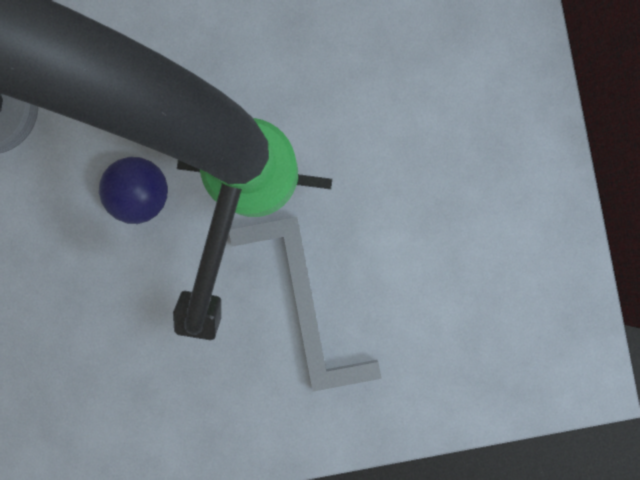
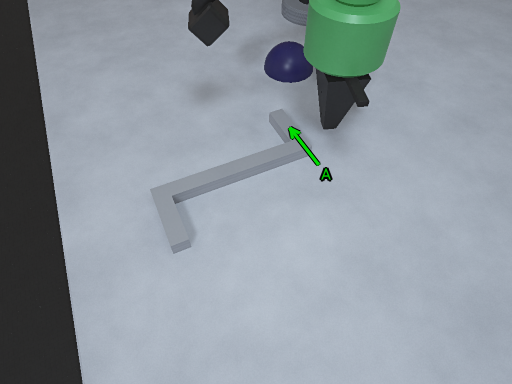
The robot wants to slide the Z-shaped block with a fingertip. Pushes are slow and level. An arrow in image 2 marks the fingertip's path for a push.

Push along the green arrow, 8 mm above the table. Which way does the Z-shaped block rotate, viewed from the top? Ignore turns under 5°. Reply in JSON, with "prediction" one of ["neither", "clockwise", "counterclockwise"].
{"prediction": "counterclockwise"}
